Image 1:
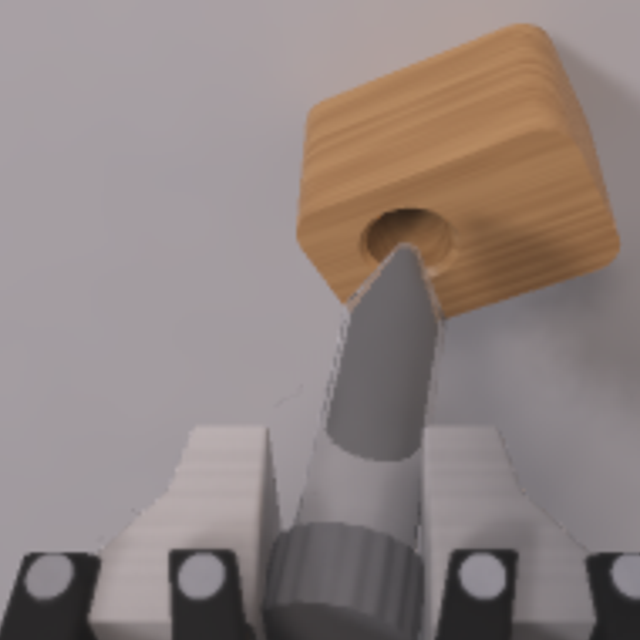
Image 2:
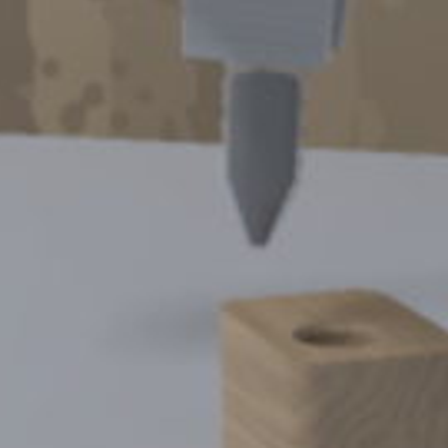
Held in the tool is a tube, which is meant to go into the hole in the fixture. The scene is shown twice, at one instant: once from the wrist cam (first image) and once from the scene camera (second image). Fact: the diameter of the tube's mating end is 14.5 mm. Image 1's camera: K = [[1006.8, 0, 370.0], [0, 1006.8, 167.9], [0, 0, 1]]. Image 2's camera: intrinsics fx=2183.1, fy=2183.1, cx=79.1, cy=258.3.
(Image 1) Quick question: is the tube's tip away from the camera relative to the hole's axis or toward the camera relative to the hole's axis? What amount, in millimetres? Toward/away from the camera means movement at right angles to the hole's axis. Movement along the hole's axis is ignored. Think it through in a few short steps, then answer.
Image 1: tip at (407, 250), hole at (409, 245)
Image 2: tip at (257, 247), hole at (339, 335)
Let g be the gap along the axis, d the offset away from image 1's camera, and s the offset to the right in image 1
s ≈ -0.4 mm
In image 1 it looks 0.7 mm out along the axis: 0.69 g + 0.72 d = 0.7
In image 2 it looks 15.9 mm out along the axis: 0.97 g - 0.01 d + 0.25 s = 15.9
Solving: g = 16.3 mm, d = -14.7 mm
Answer: toward, 14.7 mm
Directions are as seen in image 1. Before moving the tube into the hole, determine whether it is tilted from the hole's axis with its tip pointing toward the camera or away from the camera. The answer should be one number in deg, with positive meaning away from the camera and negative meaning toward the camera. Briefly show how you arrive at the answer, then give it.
If it were straight, the tube would be seen about 44° from end-on
It's seen about 49° from end-on
Its back end leans 49 - 44 = 5° away from the camera, so its tip points toward the camera
Answer: -5
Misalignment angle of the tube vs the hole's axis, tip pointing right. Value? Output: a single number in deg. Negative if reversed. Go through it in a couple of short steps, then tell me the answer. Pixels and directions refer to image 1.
Tip at (407, 250)
50 mm back along its center line: (347, 576)
If it were straight, that would be at (418, 565)
The difference has a component of 72.2 px left
At about 8.89 px/mm, that's 72.2 / 8.89 = 8.1 mm
Its back end leans asin(8.1 / 50) = 9° that way, so its tip points right
Answer: 9
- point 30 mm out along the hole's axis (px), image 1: (415, 386)
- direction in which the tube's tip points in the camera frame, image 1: [0.16, -0.68, 0.71]
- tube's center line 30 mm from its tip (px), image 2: (265, 89)
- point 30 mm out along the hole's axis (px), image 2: (339, 173)
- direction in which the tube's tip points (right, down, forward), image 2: [-0.01, 0.92, 0.38]
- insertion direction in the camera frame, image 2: [0.03, 0.98, 0.22]
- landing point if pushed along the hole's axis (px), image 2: (258, 334)
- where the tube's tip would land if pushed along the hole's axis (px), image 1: (405, 180)
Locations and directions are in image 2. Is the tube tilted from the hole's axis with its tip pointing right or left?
left
